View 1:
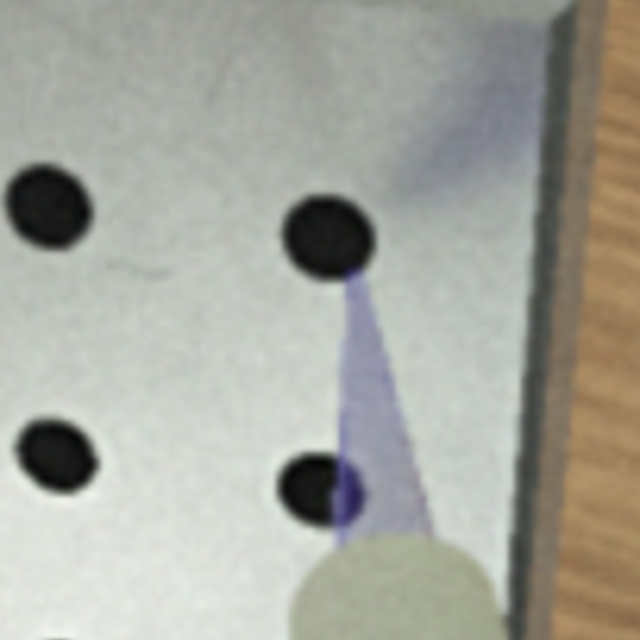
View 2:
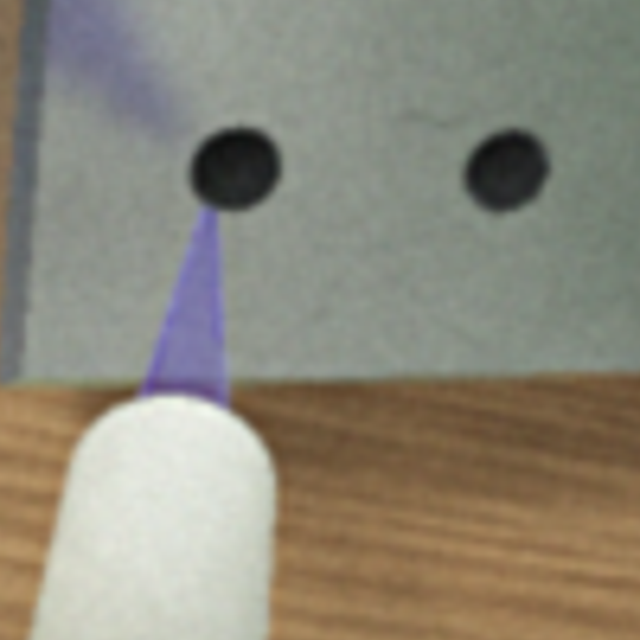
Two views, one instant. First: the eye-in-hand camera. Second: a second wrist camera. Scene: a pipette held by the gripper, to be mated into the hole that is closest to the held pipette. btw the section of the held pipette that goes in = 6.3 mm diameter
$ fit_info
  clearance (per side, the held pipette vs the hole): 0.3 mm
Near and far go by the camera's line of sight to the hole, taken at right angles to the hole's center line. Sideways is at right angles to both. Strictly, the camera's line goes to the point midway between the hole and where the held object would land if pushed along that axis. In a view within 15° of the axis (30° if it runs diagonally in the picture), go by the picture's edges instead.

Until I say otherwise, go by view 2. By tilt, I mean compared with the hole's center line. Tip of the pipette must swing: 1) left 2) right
1
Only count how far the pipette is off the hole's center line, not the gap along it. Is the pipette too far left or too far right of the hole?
left
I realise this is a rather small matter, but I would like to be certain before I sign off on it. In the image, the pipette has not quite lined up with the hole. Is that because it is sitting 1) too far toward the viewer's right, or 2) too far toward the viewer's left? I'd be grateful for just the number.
2
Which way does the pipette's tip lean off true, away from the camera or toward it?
Away
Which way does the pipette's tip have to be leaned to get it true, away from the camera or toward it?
Toward
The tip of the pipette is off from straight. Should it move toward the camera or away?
toward
